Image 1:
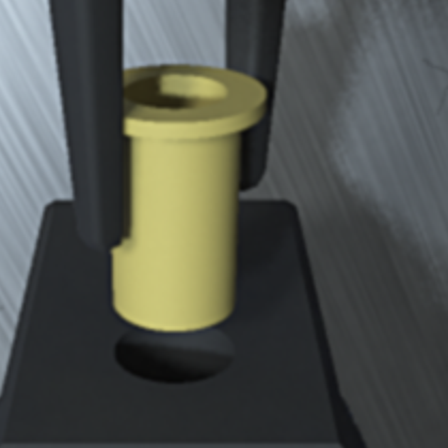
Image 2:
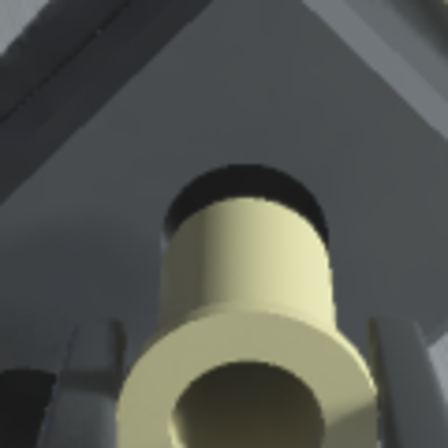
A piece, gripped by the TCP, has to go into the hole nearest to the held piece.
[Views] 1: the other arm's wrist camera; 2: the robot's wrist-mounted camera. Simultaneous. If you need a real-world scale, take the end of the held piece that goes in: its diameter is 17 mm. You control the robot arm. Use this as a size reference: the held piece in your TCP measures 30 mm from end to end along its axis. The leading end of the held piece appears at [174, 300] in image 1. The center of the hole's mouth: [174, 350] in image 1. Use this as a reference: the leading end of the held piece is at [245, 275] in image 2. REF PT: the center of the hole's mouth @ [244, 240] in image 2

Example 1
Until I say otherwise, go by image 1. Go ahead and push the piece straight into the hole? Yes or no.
Yes. It's lined up and straight, so slide it straight in.
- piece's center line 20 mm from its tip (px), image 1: [174, 166]
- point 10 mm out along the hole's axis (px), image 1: [174, 289]
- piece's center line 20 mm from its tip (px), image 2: [246, 372]
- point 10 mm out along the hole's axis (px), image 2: [245, 283]
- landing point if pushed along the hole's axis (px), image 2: [244, 240]
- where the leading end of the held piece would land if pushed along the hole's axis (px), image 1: [174, 350]
